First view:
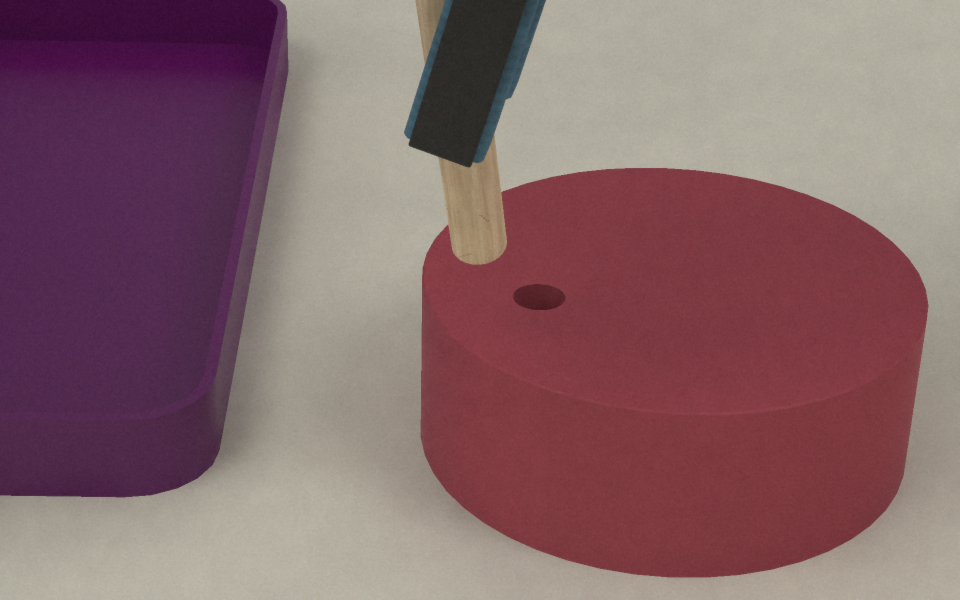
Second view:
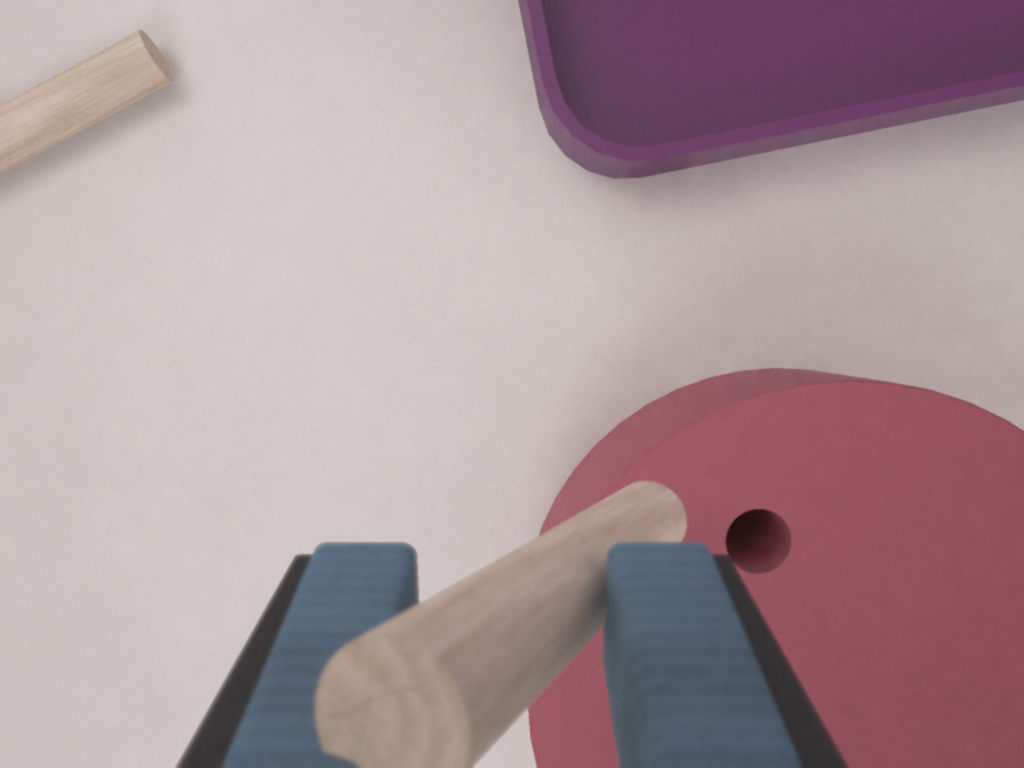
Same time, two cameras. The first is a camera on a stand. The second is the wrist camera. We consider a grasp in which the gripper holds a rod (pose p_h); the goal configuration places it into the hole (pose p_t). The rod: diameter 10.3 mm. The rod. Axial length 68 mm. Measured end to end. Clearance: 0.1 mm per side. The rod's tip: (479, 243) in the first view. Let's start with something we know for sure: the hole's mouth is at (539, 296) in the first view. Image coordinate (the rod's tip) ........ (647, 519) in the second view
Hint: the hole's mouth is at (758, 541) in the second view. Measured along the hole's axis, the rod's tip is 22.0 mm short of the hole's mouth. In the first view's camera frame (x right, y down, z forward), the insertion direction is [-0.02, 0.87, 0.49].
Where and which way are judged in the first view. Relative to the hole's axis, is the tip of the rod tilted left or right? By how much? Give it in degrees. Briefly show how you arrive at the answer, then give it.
Tip at (479, 243)
10 mm back along its center line: (474, 207)
If it were straight, that would be at (480, 195)
The difference has a component of 5.3 px left
At about 5.49 px/mm, that's 5.3 / 5.49 = 1.0 mm
Its tail end leans asin(1.0 / 10) = 6° that way, so its tip points right
Final answer: 6 degrees right
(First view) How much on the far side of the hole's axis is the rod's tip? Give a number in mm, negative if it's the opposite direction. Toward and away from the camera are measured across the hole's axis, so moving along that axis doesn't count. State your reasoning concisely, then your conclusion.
The first view: tip at (479, 243), hole at (539, 296)
The second view: tip at (647, 519), hole at (758, 541)
Let g be the gap along the axis, d the offset away from the first view's camera, and s the offset to the right in the first view
s ≈ -11.8 mm
In the first view it looks 9.4 mm out along the axis: 0.87 g + 0.49 d + 0.01 s = 9.4
In the second view it looks 7.5 mm across the axis (down is positive): -0.77 d + 0.64 s = 7.5
Solving: g = 22.0 mm, d = -19.5 mm
Final answer: -19.5
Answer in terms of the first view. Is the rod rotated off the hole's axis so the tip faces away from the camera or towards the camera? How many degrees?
21 degrees away
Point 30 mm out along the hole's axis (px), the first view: (544, 160)
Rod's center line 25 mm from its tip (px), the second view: (595, 561)
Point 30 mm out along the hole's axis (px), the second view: (828, 602)
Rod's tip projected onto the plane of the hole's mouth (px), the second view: (625, 488)
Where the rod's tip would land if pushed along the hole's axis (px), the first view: (476, 345)
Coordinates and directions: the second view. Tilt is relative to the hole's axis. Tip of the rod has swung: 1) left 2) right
2
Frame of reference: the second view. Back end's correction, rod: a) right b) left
a
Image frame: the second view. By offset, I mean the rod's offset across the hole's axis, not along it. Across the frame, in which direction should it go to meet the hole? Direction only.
right
